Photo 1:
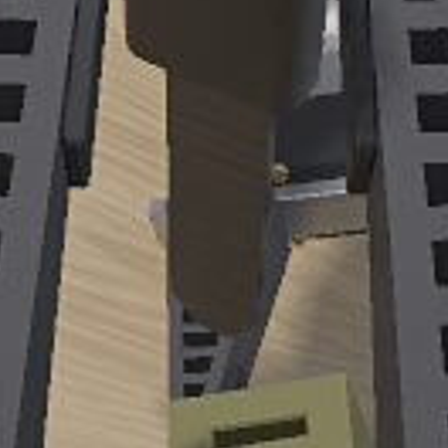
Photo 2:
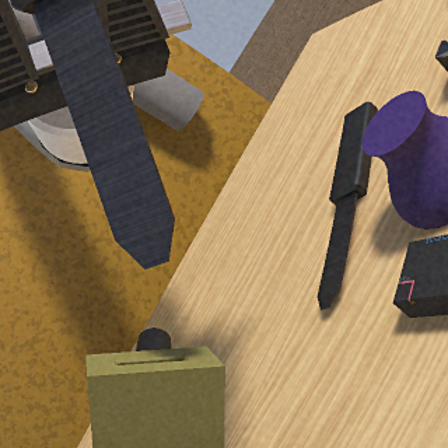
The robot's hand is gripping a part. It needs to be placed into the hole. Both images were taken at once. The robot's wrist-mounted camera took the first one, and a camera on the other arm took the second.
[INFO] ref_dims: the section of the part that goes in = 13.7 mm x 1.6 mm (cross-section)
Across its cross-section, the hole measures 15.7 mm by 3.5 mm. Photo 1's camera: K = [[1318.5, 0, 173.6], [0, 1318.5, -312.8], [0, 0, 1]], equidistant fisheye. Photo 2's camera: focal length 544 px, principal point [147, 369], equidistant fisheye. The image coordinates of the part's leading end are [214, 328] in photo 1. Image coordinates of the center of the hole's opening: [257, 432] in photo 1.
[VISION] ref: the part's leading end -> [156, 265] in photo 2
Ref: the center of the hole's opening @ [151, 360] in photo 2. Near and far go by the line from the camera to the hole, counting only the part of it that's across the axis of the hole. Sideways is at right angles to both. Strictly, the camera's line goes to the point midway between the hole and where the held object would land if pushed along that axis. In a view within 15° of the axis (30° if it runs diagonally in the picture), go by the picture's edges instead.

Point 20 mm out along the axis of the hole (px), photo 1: [225, 371]
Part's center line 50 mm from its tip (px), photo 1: [219, 147]
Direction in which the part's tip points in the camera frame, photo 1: [0.01, 0.81, 0.58]
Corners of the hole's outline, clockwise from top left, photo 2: [117, 360], [183, 355], [186, 359], [118, 364]
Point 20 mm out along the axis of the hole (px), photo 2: [148, 273]
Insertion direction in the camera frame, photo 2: [0.04, 0.96, 0.29]
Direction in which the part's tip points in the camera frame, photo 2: [0.32, 0.93, 0.18]
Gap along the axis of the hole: 22.2 mm
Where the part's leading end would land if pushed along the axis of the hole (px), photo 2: [160, 368]
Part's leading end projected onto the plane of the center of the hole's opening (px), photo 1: [249, 398]

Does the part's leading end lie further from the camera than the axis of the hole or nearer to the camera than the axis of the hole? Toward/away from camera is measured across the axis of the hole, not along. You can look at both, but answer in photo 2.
Nearer

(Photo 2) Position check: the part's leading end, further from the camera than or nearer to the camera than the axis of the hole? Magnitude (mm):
Nearer, 6.7 mm

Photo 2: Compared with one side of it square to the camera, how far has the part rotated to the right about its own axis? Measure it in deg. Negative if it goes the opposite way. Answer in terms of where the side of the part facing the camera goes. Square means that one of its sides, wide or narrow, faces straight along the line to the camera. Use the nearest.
-22

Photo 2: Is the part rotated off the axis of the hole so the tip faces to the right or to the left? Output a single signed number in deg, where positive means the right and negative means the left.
17

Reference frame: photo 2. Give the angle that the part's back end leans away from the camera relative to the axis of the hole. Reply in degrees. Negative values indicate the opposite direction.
6

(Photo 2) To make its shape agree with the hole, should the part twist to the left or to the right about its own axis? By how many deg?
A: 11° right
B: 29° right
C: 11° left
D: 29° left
B
